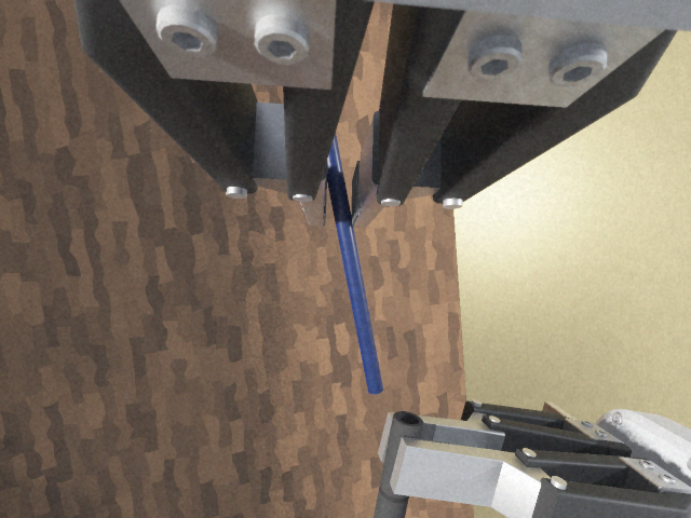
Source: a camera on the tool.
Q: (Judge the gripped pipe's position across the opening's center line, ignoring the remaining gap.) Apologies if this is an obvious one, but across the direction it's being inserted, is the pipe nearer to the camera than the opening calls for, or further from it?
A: further

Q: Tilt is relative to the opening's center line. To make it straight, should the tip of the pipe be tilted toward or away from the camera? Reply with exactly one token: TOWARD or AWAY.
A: TOWARD

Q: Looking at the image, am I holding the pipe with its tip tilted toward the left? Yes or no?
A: No

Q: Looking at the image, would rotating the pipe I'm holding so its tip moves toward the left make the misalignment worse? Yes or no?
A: No

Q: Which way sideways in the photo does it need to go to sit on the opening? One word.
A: right
